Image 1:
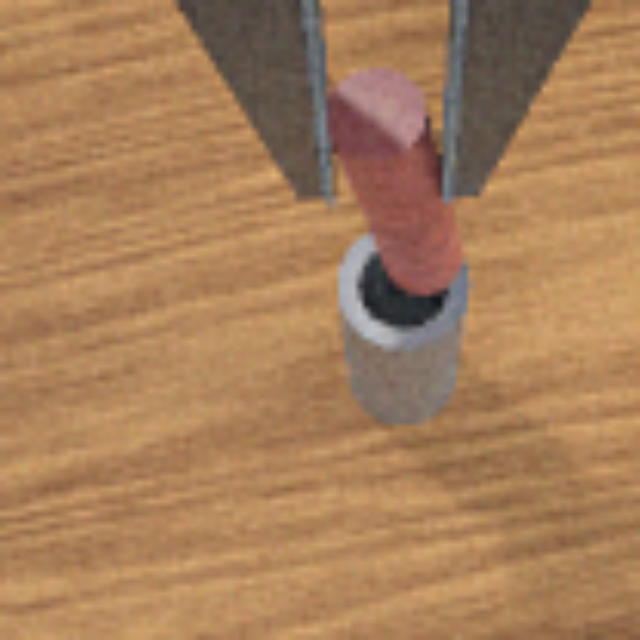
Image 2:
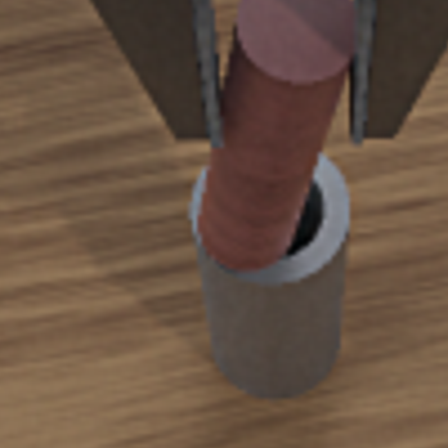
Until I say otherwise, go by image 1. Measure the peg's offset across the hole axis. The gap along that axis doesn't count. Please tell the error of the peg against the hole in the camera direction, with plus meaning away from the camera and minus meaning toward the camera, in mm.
+2.6 mm
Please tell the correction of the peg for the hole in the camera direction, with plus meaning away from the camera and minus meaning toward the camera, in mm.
-2.6 mm
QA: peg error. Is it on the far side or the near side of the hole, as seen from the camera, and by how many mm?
Far side, 2.6 mm
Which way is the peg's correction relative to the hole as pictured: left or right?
Left
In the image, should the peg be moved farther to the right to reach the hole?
No
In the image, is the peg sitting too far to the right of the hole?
Yes
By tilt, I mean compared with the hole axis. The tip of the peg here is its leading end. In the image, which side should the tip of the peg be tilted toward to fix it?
Left
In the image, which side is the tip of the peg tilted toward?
Right
